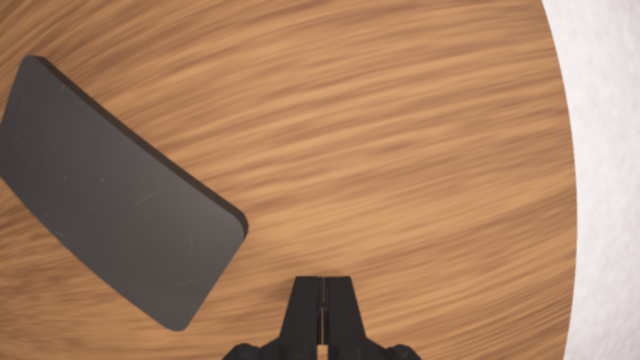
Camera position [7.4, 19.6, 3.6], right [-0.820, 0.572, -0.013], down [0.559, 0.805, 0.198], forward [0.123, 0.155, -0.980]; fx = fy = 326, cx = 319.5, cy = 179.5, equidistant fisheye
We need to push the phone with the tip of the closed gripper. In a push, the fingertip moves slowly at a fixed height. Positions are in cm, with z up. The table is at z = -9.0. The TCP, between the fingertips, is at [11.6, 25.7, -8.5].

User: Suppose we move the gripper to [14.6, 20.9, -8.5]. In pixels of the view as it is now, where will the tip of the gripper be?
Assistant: [201, 244]

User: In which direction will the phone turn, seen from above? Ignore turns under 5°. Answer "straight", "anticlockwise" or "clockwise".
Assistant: straight
